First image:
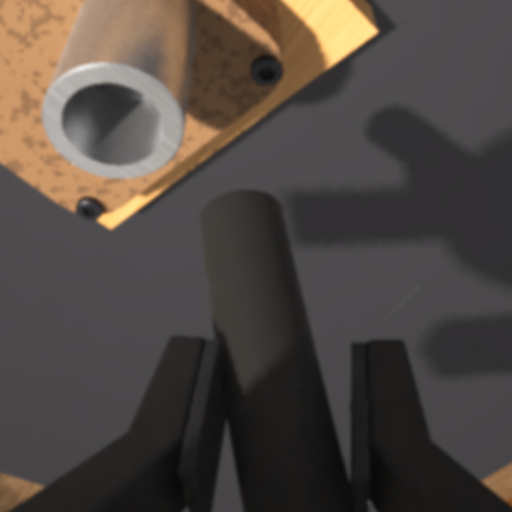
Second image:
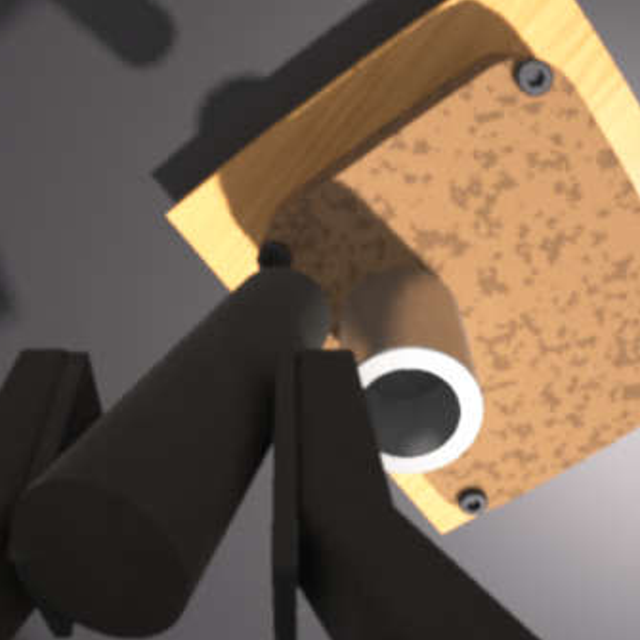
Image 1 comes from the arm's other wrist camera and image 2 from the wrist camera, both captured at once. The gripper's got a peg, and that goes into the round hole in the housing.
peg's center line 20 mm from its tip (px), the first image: [260, 322]
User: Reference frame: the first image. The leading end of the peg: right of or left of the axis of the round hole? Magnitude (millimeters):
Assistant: 22 mm right
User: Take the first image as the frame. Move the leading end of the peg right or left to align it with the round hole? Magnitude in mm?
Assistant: 22 mm left
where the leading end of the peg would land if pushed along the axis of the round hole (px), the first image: [241, 199]
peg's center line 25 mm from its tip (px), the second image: [221, 394]
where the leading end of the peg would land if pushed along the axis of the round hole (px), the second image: [283, 304]
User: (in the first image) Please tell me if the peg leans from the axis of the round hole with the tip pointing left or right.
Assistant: left
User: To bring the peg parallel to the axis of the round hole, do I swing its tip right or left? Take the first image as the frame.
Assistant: right
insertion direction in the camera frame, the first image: [-0.10, -0.58, 0.81]
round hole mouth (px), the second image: [408, 414]
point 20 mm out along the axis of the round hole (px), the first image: [90, 219]
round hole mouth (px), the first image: [111, 126]
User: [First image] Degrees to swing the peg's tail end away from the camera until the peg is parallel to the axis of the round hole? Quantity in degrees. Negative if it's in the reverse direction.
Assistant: -4.0
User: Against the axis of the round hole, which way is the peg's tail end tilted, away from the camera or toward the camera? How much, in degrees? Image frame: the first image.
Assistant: 4.0° away
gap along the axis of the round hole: 4 mm
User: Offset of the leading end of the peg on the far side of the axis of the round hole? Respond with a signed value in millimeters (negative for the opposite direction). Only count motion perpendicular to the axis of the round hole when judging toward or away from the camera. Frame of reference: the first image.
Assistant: 12
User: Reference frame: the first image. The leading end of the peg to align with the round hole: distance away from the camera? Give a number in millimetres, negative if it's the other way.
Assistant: -12
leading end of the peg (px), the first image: [241, 217]
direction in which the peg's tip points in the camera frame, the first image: [-0.23, -0.65, 0.73]
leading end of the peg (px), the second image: [280, 316]
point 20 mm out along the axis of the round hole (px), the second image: [414, 499]
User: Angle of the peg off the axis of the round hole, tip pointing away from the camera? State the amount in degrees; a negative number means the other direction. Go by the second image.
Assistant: 5.6
